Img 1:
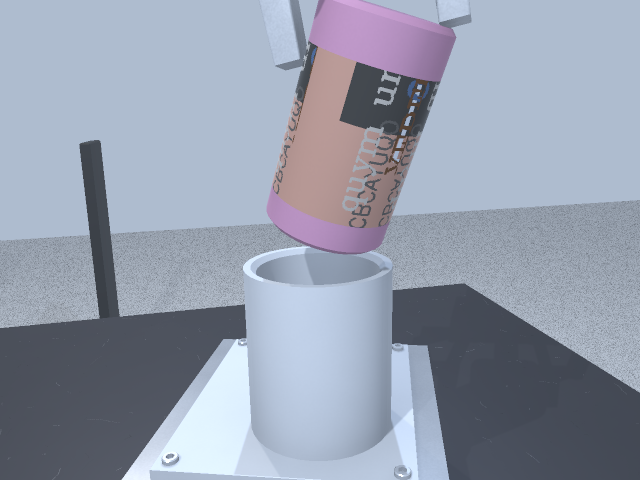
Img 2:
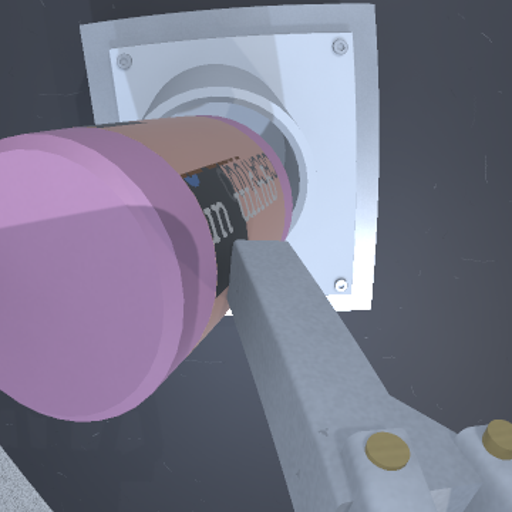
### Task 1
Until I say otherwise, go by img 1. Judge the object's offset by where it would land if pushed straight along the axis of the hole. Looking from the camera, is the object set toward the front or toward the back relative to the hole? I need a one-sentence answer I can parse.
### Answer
It is set toward the front.
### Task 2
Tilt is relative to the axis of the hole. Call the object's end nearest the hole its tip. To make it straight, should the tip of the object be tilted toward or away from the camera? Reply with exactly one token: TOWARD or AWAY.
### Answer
TOWARD
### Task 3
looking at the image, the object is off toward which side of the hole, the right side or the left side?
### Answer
the right side
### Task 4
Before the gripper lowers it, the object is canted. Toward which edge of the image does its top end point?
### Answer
Right
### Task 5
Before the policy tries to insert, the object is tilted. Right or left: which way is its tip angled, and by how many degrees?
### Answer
Left, 16.4 degrees
